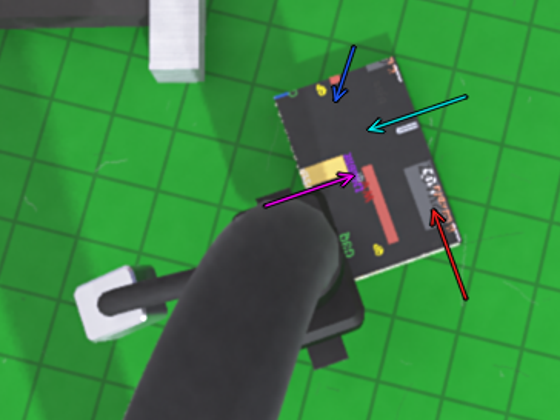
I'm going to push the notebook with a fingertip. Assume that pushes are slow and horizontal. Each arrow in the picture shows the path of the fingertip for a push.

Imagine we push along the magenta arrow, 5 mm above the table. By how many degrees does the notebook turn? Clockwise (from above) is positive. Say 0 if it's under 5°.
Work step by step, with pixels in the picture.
The push goes from [265, 205] to [352, 175].
In the picture, it goes mostly right.
The center of mass is at [367, 170].
The push's line passes through the center of mass.
Pushing right, through the center of mass, slides it with almost no turn.
Answer: 0
